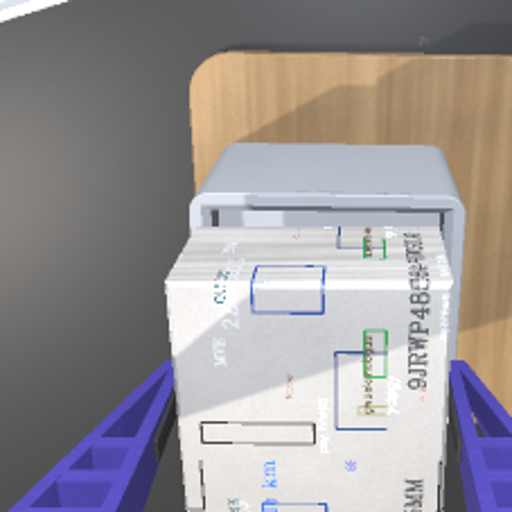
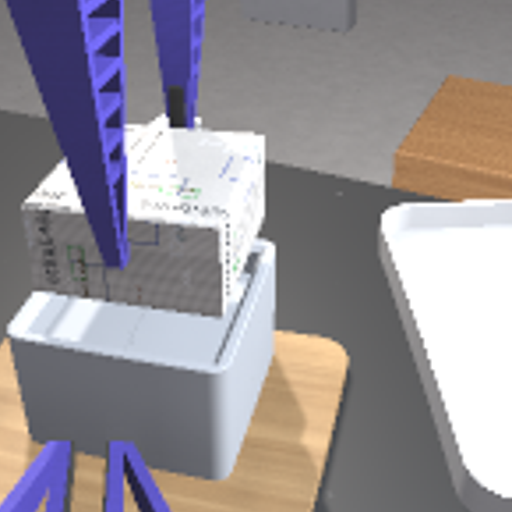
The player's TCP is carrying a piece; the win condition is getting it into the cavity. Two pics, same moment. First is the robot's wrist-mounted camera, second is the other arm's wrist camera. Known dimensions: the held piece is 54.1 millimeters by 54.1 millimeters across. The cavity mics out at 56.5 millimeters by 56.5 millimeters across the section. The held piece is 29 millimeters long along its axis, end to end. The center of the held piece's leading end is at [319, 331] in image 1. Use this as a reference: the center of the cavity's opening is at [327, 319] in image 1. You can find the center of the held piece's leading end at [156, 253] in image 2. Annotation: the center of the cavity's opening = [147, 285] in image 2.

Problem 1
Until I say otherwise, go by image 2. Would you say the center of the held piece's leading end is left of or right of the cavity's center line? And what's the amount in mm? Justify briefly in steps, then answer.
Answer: Leading end at [156, 253], cavity at [147, 285]
Gap along the axis ≈ 11.2 mm
Pushed straight in, it lands at [158, 284]
Its miss has a component of 11.0 px right
Scale that way ≈ 3.31 px/mm
Offset = 11.0 / 3.31 = 3.3 mm
=> right, 3.3 mm
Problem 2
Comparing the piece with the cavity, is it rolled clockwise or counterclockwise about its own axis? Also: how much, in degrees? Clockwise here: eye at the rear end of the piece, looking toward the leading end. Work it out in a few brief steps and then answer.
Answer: Across its leading end, its midline runs from [74, 243] to [242, 264]
Matched to the cavity, that would run from [75, 242] to [242, 264]
So it's rolled about 1° counterclockwise
=> counterclockwise, 1 degree
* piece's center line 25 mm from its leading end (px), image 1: [312, 396]
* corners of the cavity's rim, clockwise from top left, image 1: [209, 212], [445, 216], [433, 415], [220, 412]
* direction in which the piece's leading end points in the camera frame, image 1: [0.01, -0.32, 0.95]
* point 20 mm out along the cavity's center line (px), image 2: [142, 228]
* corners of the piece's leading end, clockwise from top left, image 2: [105, 201], [261, 218], [220, 318], [39, 291]
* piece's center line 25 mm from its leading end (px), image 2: [150, 177]
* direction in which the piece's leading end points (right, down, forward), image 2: [0.07, 0.86, 0.51]
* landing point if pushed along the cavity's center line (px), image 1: [322, 308]
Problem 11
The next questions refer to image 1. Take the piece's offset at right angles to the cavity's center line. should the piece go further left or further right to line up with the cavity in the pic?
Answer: further right
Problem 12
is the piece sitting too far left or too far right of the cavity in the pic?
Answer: too far left
